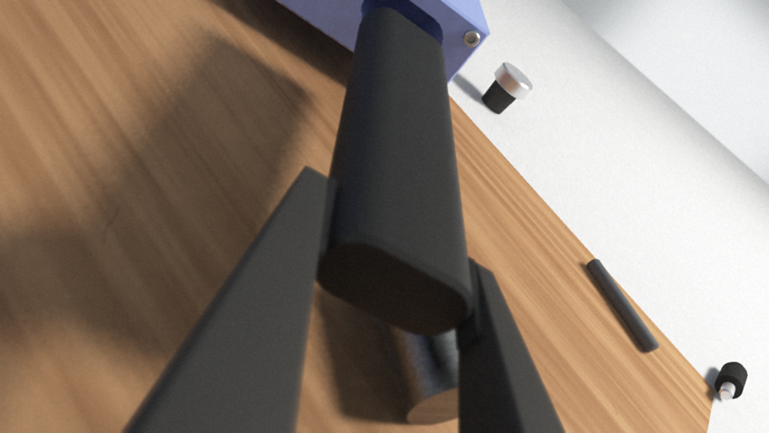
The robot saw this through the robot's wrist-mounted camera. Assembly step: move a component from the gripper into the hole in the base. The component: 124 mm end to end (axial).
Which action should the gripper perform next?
It's lined up and straight, so guide it straight in.
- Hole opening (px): (402, 26)
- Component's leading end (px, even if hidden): (401, 44)
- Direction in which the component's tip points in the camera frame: [0.04, -0.62, 0.78]
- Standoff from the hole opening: 0.0185 m
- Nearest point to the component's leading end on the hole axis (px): (401, 44)
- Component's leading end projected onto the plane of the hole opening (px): (402, 26)
